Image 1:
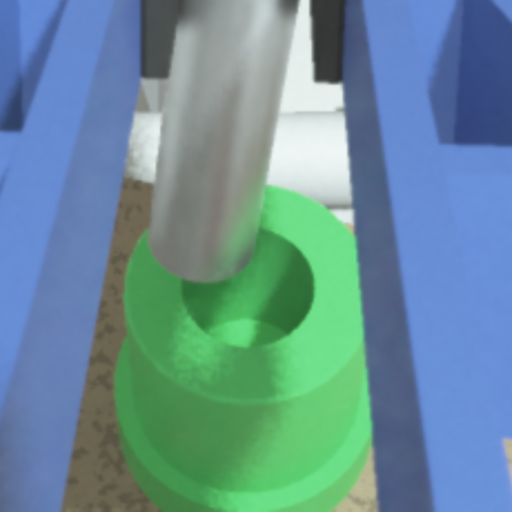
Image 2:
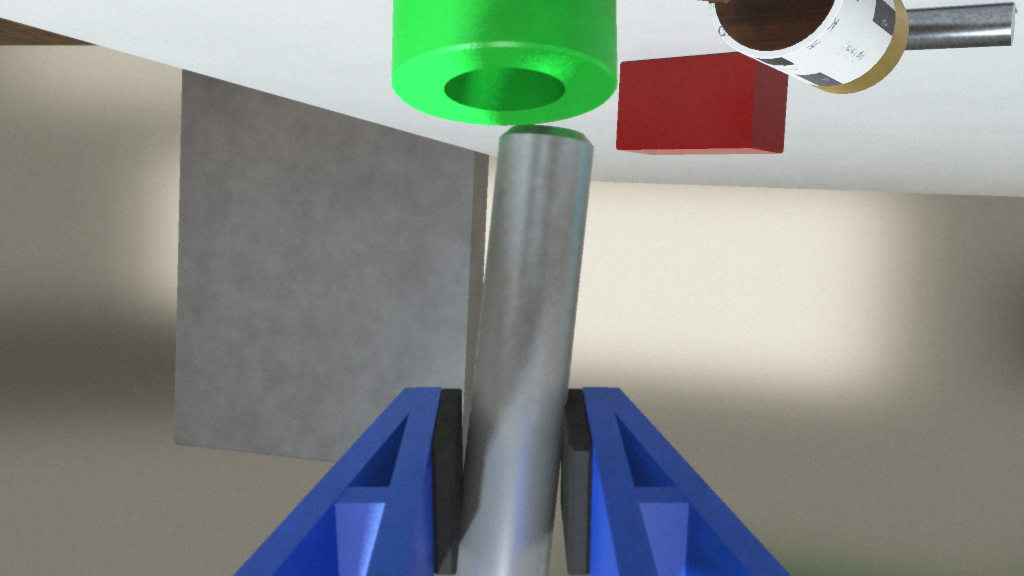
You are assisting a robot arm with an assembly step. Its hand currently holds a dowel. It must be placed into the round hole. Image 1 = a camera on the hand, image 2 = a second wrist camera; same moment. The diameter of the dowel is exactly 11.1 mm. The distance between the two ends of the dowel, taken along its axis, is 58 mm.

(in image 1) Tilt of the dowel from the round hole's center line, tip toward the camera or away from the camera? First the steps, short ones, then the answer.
If it were straight, the dowel would be seen about 32° from end-on
It's seen about 41° from end-on
Its back end leans 41 - 32 = 9° away from the camera, so its tip points toward the camera
So: toward

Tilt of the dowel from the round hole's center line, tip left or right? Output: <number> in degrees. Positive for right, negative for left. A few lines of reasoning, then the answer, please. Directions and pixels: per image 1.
Tip at (200,247)
30 mm back along its center line: (233,28)
If it were straight, that would be at (196,62)
The difference has a component of 37.1 px right
At about 10.99 px/mm, that's 37.1 / 10.99 = 3.4 mm
Its back end leans asin(3.4 / 30) = 7° that way, so its tip points left
So: -7

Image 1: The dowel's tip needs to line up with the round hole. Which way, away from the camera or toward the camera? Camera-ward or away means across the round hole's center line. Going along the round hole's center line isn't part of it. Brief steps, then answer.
Image 1: tip at (200,247), round hole at (248,285)
Image 2: tip at (547,132), round hole at (504,90)
Let g be the gap along the axis, d the offset away from image 1's camera, and s the offset to the right in image 1
s ≈ -5.0 mm
In image 1 it looks 3.7 mm out along the axis: 0.52 g + 0.86 d + 0.03 s = 3.7
In image 2 it looks 4.7 mm out along the axis: 0.94 g + 0.35 d + 0.02 s = 4.7
Solving: g = 4.4 mm, d = 1.8 mm
So: toward

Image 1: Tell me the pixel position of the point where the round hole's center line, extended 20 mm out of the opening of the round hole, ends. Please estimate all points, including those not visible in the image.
(250,173)

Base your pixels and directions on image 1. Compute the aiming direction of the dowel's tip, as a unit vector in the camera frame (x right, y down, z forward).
[-0.11, 0.82, 0.57]

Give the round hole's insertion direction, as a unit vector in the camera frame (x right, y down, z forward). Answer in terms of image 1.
[0.00, 0.73, 0.69]

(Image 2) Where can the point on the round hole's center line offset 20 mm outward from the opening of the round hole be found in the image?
(504,260)

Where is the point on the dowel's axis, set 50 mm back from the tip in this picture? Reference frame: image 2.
(502,558)

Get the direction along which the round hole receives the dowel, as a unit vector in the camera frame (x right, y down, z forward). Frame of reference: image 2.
[0.00, -0.99, 0.16]

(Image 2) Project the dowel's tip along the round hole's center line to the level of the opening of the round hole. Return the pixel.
(547,95)

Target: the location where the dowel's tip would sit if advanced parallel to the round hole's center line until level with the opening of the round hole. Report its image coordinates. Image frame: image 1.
(200,270)
